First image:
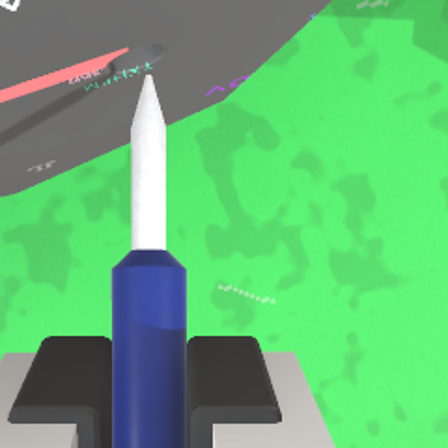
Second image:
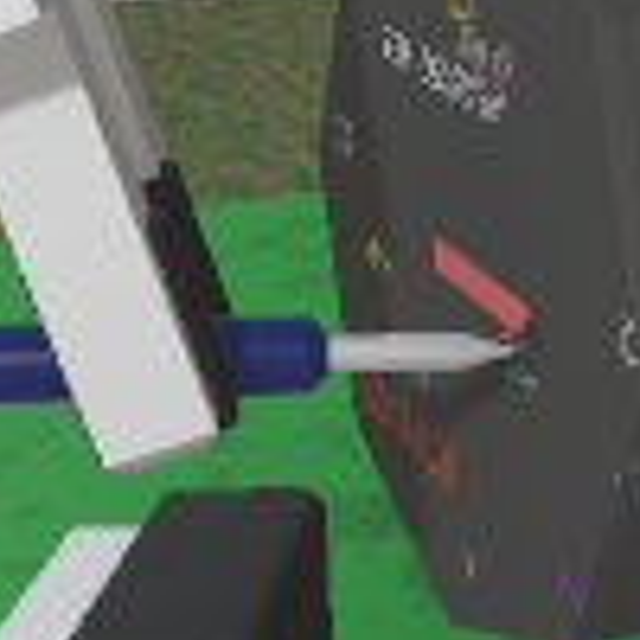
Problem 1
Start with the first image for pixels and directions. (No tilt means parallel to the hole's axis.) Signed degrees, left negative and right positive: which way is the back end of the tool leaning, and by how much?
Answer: -18°
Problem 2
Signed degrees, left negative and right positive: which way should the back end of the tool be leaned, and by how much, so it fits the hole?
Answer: +18°
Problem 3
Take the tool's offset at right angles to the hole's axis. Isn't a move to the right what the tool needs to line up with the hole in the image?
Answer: No
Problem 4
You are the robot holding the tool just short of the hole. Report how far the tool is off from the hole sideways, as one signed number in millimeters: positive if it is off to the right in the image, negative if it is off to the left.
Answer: +0.7 mm
